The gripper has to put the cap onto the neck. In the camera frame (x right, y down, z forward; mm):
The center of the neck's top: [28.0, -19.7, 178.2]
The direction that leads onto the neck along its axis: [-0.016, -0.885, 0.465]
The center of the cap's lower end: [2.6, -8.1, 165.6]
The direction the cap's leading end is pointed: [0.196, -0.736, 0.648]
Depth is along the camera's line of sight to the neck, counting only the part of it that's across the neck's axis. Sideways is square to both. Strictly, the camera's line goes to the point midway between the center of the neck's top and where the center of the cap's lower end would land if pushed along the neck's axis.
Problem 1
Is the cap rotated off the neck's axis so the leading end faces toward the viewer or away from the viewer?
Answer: Away
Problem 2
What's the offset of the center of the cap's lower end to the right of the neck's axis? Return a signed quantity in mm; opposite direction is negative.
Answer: -25
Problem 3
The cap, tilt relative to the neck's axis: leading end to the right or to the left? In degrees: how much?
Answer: 10.6° right
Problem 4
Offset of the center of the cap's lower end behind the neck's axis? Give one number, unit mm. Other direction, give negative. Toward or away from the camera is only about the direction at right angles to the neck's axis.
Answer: -9
